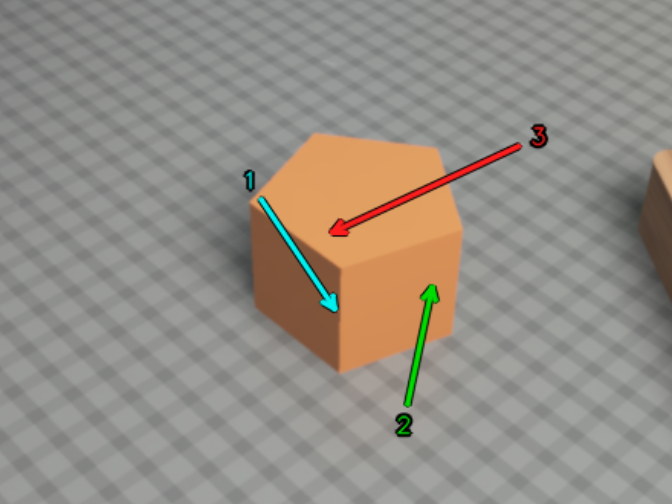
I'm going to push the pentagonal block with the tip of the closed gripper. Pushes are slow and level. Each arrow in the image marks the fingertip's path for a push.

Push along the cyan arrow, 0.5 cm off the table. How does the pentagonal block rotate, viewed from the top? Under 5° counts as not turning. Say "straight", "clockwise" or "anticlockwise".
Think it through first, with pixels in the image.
The push goes from (261, 199) to (334, 308).
In the image, it goes mostly down.
The center of mass is at (359, 248). Projected to the push's height, it's at (358, 282).
The push's line passes left of the center of mass.
Pushing down, left of the center of mass, turns it counterclockwise.
Answer: anticlockwise
